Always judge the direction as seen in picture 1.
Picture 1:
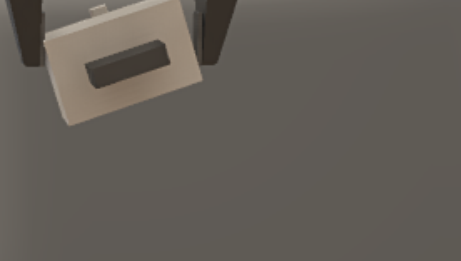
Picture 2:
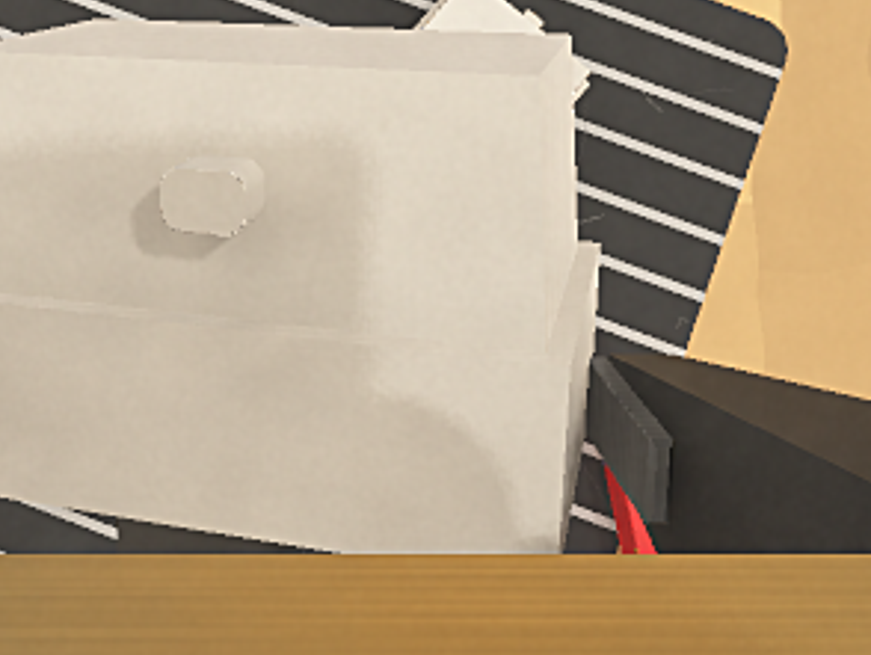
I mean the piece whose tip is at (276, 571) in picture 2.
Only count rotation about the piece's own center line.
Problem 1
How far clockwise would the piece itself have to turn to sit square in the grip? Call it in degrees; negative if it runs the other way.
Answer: 18
